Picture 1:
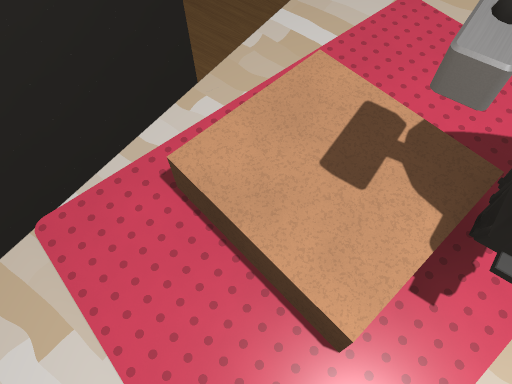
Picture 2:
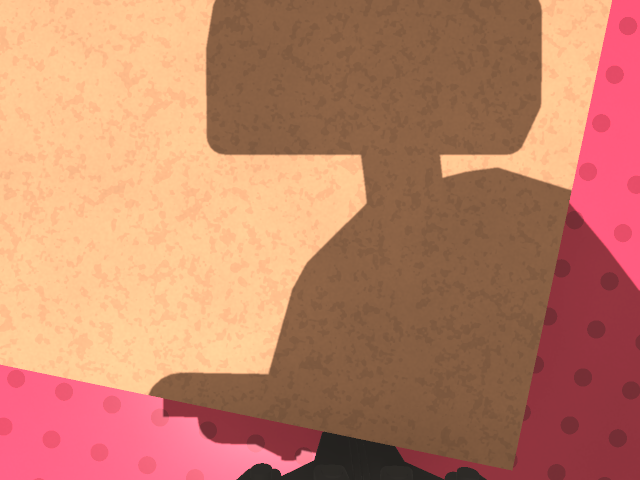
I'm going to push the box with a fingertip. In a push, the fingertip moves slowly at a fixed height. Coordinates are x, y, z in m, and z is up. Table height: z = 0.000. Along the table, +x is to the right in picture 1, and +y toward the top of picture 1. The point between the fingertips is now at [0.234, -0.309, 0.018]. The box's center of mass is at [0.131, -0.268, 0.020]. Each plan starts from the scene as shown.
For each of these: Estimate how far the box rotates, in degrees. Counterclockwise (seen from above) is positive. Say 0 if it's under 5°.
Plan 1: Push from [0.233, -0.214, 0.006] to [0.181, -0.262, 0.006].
-15
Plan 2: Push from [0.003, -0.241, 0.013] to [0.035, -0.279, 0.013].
13
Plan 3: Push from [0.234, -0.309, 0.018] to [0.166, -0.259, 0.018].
18
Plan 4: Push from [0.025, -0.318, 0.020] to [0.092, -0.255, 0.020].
-23
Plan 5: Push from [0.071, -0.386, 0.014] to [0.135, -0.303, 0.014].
20
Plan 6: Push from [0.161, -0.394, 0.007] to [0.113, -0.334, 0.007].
-15
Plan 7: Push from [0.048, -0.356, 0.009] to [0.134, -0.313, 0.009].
23
